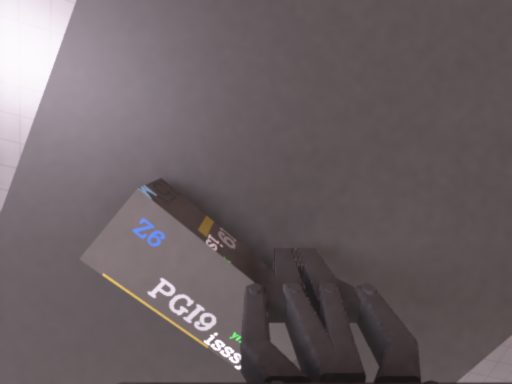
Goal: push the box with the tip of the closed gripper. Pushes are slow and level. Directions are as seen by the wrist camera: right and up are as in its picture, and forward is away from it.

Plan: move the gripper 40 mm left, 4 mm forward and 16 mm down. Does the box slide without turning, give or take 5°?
Yes

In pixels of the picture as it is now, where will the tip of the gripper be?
(222, 281)

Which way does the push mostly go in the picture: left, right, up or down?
left
